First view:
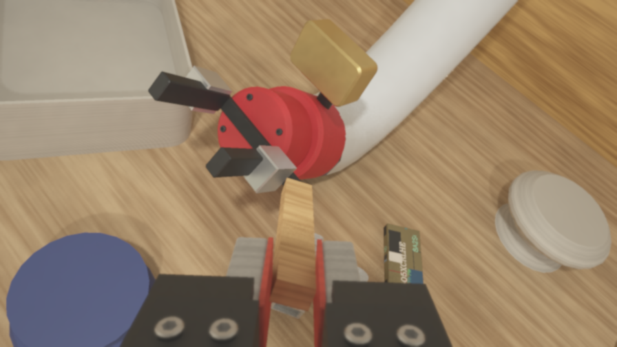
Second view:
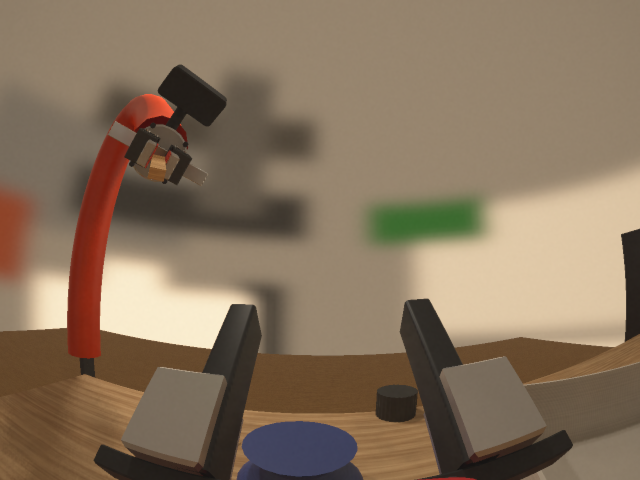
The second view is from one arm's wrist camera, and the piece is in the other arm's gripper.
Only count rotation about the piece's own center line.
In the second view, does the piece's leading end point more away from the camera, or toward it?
toward

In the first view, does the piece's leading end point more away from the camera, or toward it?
away

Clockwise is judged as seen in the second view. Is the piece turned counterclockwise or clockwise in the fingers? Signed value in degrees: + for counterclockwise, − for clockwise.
15.6

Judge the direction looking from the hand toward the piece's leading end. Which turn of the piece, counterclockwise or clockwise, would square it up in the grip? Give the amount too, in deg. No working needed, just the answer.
15.6° counterclockwise

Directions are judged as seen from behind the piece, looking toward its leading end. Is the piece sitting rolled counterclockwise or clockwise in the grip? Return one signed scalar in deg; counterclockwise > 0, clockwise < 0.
-15.6

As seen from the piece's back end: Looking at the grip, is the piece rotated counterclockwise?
no
